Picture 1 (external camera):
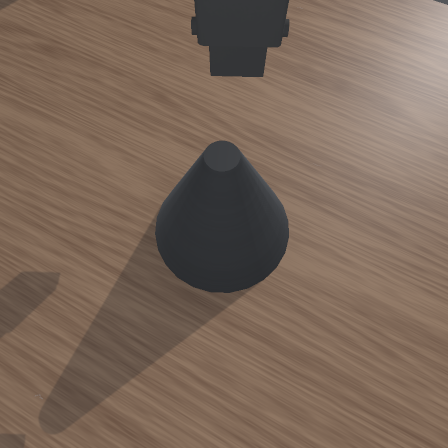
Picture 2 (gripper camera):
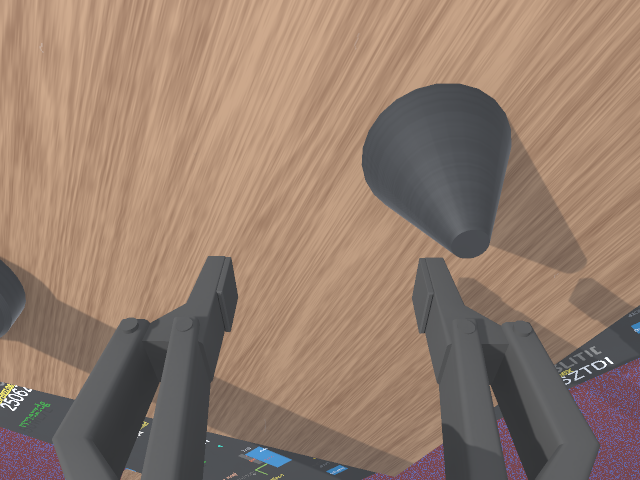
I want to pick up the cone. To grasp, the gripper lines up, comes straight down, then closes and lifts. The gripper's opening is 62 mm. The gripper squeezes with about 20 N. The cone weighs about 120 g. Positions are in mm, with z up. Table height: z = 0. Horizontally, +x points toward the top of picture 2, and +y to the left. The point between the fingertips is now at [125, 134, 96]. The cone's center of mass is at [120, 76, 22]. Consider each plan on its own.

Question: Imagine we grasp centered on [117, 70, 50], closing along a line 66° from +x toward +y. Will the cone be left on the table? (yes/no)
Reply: no

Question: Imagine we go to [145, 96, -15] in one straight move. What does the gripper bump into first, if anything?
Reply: The cone

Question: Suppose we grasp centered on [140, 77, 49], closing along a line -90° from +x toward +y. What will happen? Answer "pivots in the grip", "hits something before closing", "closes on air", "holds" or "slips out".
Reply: slips out

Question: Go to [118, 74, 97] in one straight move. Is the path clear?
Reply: Yes.

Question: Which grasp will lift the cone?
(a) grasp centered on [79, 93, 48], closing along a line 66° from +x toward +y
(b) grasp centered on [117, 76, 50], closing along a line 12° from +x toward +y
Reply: (b)

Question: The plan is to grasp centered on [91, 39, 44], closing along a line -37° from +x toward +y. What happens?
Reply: The fingers miss it, and close on air.
